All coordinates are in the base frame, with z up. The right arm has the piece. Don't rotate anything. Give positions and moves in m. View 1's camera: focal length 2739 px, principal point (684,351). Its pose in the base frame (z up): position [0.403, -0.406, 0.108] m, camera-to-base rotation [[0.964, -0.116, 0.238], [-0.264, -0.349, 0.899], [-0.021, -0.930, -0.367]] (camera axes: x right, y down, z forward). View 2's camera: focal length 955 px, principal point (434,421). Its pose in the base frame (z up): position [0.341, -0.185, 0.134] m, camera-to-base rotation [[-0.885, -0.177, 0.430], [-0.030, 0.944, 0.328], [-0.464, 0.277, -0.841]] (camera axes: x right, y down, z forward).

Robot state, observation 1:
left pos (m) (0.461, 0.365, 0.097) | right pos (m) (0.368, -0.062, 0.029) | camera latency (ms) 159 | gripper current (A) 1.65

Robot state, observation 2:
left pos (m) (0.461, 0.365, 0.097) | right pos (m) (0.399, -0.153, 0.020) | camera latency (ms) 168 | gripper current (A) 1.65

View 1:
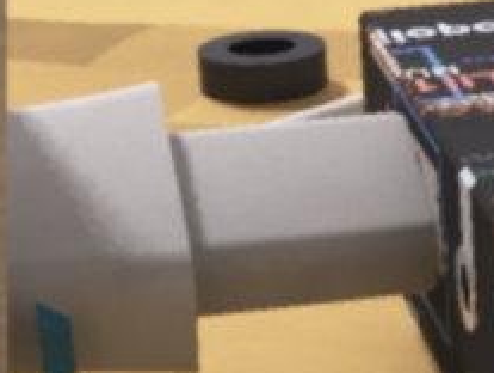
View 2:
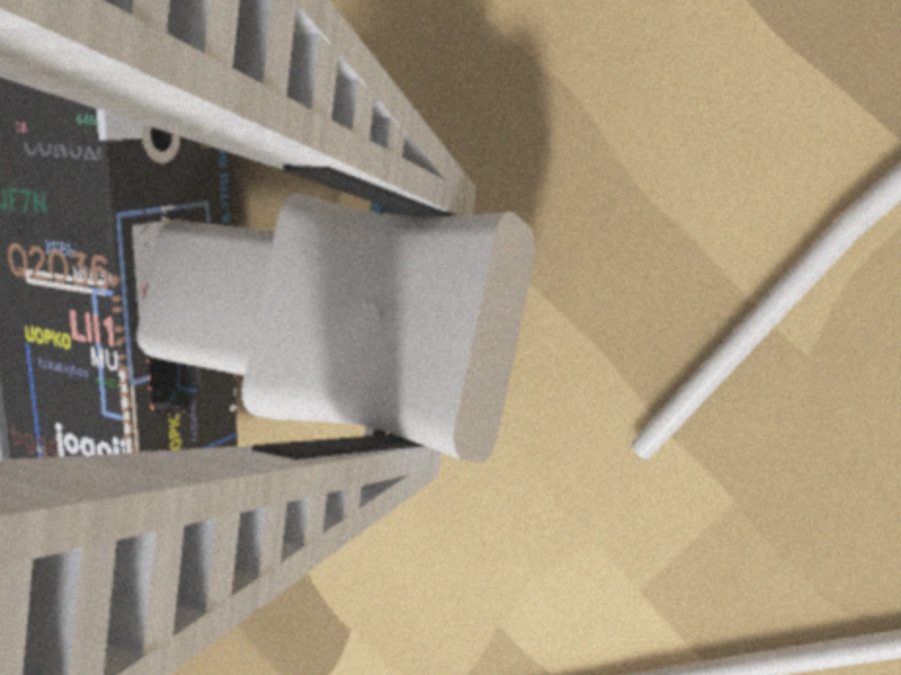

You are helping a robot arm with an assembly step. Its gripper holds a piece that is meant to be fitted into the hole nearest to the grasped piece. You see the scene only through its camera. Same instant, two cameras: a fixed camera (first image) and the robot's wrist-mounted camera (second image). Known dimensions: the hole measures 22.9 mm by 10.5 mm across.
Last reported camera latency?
168 ms

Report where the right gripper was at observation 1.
(0.368, -0.062, 0.029)
